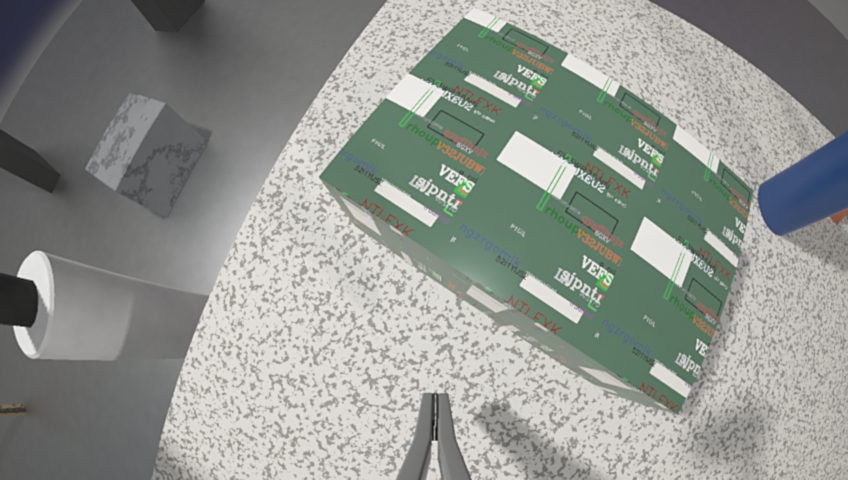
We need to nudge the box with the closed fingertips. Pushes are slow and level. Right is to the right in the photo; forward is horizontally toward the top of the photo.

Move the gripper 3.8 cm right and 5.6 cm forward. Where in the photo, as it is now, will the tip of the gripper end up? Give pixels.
(524, 268)

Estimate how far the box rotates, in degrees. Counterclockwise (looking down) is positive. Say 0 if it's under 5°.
0

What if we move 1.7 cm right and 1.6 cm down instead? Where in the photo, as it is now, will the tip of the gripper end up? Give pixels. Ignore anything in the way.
(472, 396)

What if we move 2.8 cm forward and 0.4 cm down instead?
(435, 336)
